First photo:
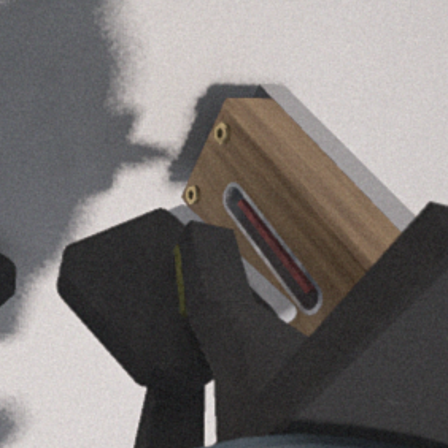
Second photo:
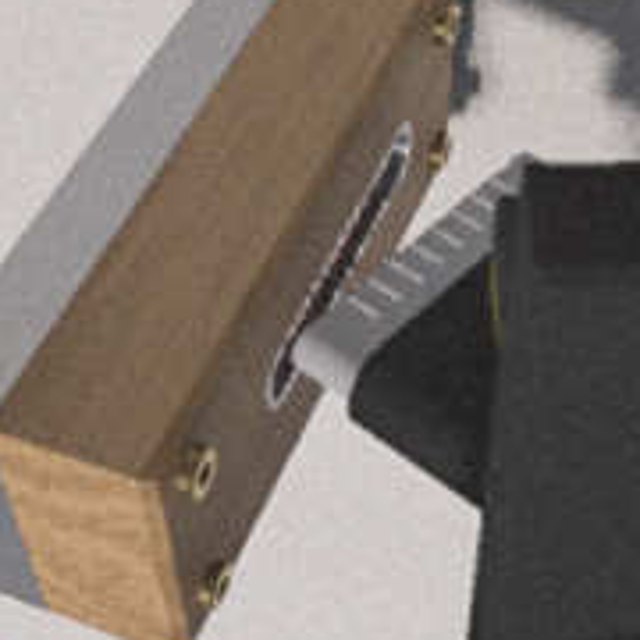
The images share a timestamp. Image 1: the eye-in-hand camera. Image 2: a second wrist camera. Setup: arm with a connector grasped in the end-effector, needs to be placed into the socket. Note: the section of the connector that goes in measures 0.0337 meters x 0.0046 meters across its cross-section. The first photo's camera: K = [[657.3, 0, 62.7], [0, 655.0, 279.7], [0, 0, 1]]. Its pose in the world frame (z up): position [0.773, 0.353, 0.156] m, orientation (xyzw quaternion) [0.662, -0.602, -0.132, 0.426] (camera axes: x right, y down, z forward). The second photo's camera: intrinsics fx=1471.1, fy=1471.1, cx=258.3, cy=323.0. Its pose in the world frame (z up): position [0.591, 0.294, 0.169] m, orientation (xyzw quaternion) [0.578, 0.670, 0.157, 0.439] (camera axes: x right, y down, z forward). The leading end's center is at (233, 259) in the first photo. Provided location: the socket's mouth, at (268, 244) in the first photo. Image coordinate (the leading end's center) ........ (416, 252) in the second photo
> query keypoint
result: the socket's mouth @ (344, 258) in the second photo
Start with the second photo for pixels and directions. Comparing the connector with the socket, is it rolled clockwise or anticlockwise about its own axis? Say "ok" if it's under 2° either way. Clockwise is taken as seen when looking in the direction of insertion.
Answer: clockwise

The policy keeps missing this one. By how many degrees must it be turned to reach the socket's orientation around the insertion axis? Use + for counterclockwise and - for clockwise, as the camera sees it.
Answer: 3°

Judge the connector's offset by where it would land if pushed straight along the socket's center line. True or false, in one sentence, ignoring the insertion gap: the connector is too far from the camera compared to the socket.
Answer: False, it is not too far from the camera.

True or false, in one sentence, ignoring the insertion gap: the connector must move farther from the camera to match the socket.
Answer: True, it must move farther from the camera.

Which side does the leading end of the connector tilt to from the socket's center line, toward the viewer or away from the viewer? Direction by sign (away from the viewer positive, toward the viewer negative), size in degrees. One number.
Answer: 13

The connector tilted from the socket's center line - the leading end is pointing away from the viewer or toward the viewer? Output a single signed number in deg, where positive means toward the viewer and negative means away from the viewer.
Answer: -13

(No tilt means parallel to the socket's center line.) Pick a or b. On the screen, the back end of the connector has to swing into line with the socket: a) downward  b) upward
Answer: b
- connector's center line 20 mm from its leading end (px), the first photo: (169, 293)
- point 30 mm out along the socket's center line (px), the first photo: (143, 256)
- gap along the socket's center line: 7.2 mm
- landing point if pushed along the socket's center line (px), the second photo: (343, 232)
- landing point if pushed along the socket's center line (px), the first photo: (260, 257)
